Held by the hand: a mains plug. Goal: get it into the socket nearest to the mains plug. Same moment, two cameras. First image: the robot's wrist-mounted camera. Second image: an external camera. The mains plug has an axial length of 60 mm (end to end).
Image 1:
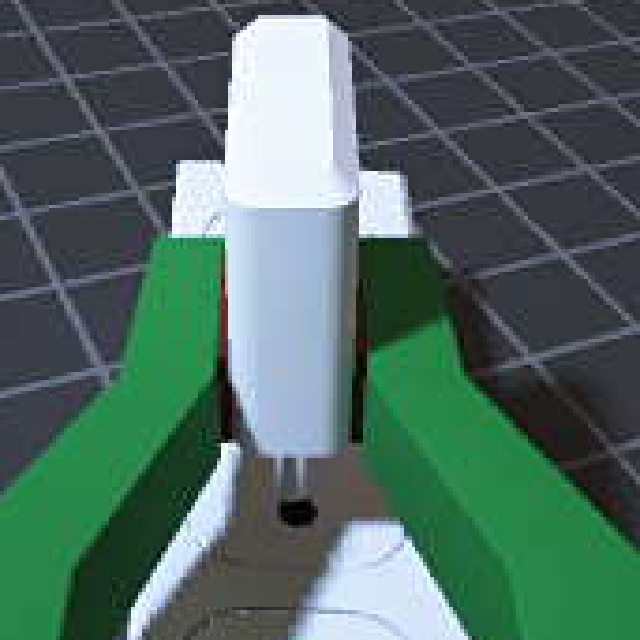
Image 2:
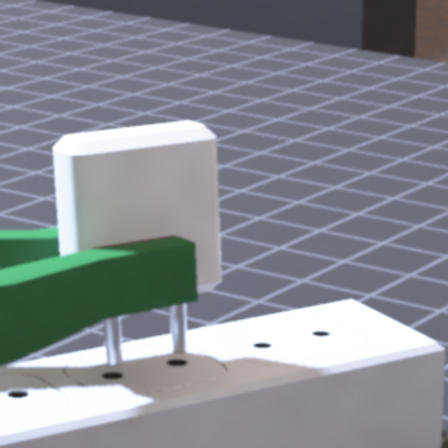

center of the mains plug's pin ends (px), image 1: (291, 443)
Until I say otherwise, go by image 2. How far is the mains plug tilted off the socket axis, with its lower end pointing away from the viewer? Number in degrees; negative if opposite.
-4
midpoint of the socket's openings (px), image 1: (296, 461)
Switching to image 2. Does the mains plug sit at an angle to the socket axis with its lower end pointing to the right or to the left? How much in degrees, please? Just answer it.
right, 2 degrees
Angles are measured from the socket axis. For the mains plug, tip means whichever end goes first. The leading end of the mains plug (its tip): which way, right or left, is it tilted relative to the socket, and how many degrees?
Right, 2°
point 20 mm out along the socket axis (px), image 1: (308, 362)
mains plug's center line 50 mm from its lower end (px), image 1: (291, 156)
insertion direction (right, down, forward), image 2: [-0.04, 0.93, 0.37]
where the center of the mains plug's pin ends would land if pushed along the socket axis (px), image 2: (147, 367)
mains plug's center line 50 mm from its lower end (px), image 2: (137, 169)
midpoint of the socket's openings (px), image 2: (145, 369)
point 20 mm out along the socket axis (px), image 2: (143, 296)
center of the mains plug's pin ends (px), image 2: (147, 357)
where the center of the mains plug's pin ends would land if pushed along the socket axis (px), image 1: (290, 455)
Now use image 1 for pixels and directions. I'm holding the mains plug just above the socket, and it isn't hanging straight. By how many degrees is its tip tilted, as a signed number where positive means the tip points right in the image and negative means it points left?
5°
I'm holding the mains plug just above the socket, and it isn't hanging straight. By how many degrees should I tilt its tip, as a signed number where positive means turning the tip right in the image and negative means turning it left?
-5°
